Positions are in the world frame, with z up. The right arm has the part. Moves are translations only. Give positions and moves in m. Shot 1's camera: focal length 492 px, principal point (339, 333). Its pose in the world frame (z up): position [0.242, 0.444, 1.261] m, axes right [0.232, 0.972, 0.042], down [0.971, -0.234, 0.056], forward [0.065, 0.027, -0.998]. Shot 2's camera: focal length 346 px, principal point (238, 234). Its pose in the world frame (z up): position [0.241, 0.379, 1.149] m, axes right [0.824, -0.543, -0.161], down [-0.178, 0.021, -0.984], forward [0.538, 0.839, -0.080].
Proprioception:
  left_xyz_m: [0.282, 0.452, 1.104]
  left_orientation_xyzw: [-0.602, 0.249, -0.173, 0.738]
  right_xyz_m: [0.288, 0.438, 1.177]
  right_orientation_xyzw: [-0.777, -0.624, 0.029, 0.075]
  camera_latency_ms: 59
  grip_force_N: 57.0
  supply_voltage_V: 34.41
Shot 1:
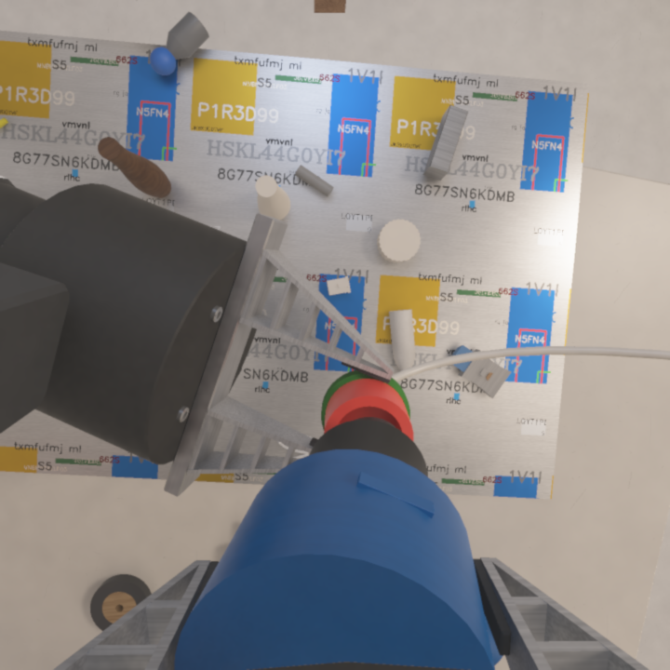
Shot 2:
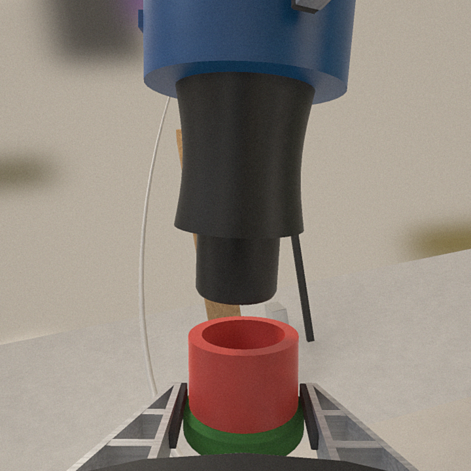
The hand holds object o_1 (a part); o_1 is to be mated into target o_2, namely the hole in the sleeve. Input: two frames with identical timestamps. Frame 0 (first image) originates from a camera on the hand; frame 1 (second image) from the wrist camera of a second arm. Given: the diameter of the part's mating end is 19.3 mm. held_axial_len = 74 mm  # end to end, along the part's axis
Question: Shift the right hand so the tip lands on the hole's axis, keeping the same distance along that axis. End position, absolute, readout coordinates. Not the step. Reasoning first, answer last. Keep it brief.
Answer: Now at [0.288, 0.438, 1.177]
Move by [0.002, 0.000, 0.000]
x: 0.288 + 0.002 = 0.290
y: 0.438 + 0.000 = 0.438
z: 1.177 + 0.000 = 1.177
Final answer: [0.290, 0.438, 1.177]
